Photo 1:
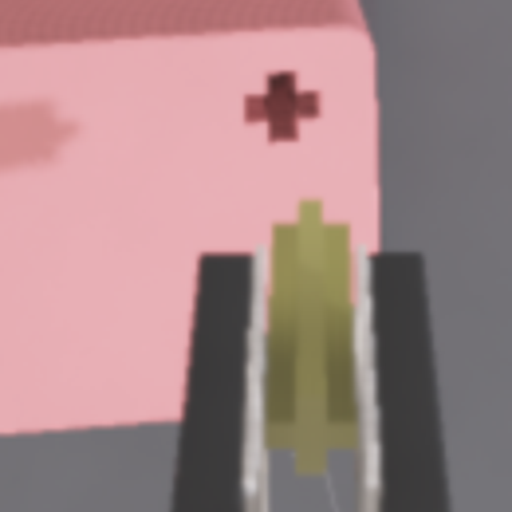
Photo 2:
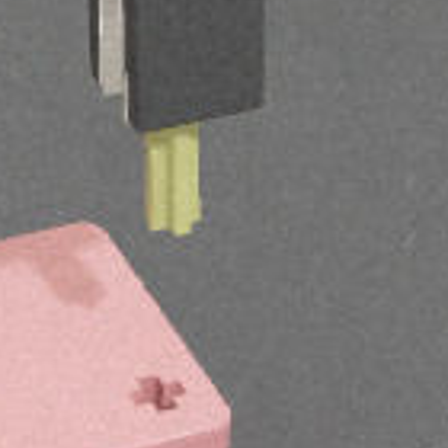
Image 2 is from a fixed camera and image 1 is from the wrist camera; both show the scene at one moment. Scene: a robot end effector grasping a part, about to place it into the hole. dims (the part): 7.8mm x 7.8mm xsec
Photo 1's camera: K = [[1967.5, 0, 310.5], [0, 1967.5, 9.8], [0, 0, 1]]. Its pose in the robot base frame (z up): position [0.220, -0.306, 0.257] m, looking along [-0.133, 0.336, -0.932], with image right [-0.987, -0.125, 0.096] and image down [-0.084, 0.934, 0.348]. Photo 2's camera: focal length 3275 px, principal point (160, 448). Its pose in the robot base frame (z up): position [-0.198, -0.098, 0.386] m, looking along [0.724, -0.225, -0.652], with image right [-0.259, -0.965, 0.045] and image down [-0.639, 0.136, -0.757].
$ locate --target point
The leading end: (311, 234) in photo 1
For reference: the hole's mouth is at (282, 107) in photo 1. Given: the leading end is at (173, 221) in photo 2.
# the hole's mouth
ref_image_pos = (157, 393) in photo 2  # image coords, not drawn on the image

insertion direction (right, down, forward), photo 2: [-0.05, 0.76, 0.65]
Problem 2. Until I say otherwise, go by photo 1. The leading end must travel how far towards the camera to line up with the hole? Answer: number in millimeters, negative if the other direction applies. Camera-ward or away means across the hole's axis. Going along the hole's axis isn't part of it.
-0.9
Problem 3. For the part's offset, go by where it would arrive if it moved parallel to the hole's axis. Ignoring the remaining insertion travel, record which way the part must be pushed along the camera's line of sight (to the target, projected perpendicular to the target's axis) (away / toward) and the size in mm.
Away, 0.9 mm
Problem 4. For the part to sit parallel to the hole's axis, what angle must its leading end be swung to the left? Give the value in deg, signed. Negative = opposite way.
6
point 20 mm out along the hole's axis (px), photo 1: (298, 180)
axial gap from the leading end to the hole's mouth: 34.4 mm
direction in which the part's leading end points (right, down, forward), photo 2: [0.02, 0.81, 0.59]
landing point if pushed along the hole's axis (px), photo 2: (162, 392)
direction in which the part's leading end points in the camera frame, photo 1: [0.00, -0.38, 0.93]
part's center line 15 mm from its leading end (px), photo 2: (171, 138)
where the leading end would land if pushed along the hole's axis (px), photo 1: (282, 99)
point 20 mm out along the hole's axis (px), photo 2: (163, 296)
